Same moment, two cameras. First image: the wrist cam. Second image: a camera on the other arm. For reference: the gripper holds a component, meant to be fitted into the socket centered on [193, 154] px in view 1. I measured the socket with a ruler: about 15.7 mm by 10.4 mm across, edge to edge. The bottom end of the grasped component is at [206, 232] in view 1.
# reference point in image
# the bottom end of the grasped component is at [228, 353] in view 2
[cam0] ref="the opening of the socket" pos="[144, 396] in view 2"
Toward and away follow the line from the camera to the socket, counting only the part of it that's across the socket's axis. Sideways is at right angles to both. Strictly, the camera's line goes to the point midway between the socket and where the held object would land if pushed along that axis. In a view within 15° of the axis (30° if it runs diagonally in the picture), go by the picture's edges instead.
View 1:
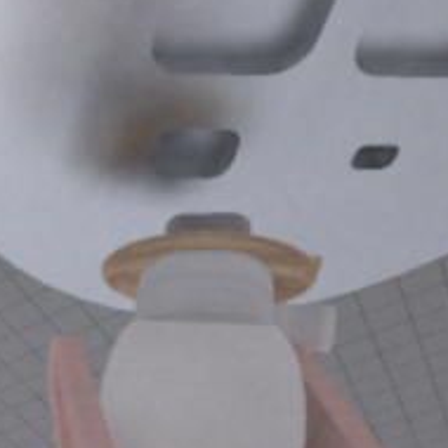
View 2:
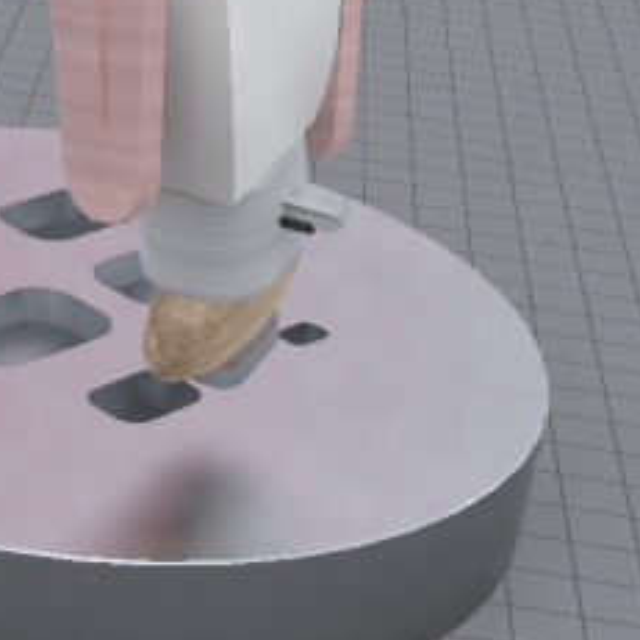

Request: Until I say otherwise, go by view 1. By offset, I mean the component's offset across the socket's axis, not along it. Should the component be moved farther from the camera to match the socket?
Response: No
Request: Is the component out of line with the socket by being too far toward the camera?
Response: No
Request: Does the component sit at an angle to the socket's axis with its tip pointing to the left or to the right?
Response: right
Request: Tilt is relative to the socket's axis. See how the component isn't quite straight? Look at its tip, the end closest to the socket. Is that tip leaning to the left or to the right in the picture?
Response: Right
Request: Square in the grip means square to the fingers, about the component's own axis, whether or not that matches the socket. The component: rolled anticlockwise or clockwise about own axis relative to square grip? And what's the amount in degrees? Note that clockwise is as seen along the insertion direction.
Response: anticlockwise, 13 deg
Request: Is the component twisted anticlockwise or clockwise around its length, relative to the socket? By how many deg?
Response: anticlockwise, 13 deg
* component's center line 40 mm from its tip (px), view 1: [196, 394]
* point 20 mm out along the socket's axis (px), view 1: [219, 224]
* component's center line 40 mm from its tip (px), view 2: [217, 89]
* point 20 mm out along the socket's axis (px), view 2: [163, 260]
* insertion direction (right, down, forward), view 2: [-0.09, 0.89, 0.44]
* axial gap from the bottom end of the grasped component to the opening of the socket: 10 mm
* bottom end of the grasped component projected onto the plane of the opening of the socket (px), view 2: [218, 420]
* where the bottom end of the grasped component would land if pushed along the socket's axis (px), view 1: [195, 199]
